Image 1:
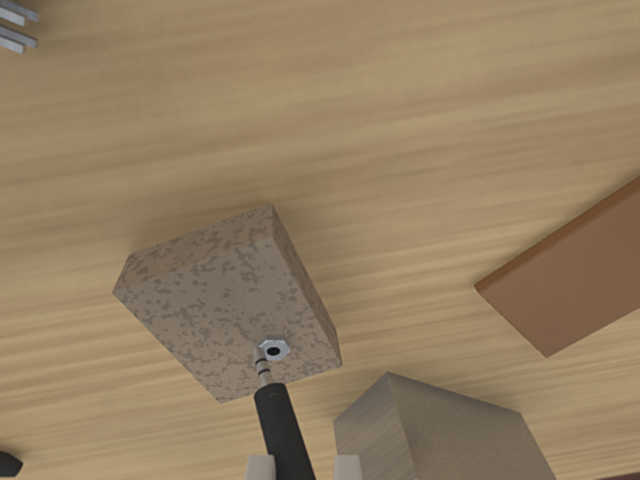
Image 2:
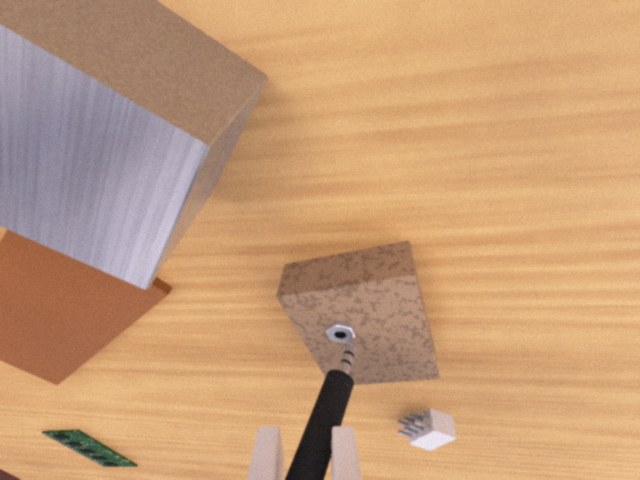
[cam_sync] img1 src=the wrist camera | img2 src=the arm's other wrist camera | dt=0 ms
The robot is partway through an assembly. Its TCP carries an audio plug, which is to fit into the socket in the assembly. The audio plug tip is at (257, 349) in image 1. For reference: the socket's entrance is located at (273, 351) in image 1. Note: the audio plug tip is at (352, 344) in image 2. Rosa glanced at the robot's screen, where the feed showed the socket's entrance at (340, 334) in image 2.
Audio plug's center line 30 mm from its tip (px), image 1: (287, 452)
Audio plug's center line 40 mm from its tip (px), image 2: (309, 465)
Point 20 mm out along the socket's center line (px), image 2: (336, 391)
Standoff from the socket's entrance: 0.0014 m
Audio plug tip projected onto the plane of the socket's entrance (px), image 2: (352, 341)
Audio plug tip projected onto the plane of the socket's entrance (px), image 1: (257, 345)

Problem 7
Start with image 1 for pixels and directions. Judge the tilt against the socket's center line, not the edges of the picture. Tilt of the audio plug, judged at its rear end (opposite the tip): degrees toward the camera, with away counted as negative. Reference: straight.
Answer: -3.2°

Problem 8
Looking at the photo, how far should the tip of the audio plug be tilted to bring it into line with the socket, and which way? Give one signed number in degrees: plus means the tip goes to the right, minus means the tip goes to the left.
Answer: 14.5°

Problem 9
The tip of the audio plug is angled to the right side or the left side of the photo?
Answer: It is angled to the left side.

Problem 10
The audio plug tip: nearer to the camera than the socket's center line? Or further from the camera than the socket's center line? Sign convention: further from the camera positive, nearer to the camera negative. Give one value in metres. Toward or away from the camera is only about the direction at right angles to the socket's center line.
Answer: -0.0027

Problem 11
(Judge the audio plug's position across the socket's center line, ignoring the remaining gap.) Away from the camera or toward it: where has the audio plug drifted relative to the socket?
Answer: Toward it

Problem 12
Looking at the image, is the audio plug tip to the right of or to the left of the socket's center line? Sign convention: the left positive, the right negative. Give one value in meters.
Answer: 0.0046

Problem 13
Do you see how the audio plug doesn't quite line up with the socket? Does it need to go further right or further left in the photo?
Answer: It needs to go further right.

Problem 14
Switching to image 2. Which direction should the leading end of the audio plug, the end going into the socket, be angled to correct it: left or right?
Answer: left

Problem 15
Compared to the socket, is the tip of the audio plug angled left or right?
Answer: Right.
